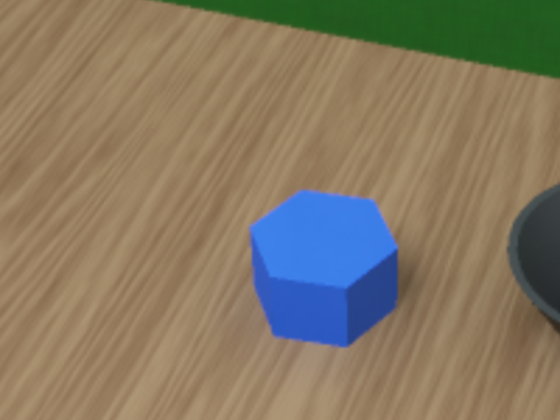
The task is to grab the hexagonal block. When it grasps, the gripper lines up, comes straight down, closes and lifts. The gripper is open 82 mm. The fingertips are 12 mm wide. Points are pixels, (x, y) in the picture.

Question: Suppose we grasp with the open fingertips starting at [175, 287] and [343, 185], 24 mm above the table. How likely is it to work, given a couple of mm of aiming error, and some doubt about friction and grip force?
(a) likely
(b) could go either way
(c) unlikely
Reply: b
